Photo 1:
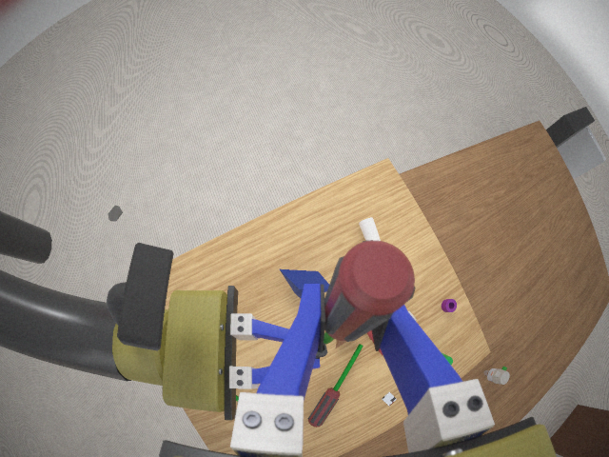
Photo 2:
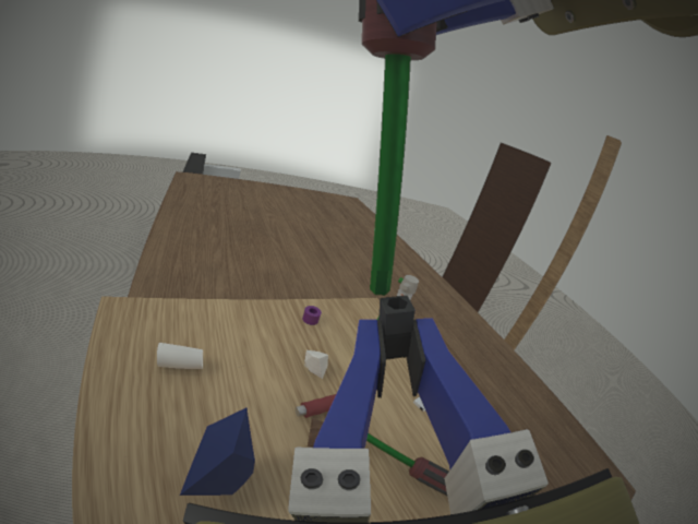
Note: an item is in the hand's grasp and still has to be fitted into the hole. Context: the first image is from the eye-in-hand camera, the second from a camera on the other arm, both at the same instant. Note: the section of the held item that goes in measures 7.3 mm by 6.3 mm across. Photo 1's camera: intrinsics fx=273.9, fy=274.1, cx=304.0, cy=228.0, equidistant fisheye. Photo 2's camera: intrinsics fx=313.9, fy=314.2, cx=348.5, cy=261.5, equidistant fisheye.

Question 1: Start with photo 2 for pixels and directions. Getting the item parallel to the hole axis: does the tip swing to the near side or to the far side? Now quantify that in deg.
Far side, 0.9°
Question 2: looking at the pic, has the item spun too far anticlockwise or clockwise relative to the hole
clockwise
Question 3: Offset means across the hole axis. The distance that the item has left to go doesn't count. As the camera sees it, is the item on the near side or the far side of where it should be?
the far side
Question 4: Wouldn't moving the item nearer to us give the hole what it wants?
Yes
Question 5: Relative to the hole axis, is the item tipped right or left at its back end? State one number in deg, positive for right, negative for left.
2.3
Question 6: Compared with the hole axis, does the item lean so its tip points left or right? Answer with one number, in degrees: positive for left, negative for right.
2.3
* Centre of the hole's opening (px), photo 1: (320, 347)
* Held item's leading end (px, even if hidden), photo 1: (326, 339)
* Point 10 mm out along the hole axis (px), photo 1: (321, 346)
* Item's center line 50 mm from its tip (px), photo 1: (335, 328)
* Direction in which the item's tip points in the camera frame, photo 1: [-0.02, 0.50, 0.87]
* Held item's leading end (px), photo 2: (379, 291)
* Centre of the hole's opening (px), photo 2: (397, 303)
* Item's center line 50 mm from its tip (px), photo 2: (392, 144)
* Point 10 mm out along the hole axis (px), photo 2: (399, 278)
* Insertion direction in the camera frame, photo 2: [0.01, 0.88, 0.48]
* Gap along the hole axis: 1.9 mm
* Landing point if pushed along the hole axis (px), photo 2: (379, 295)
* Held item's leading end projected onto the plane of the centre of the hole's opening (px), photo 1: (326, 339)
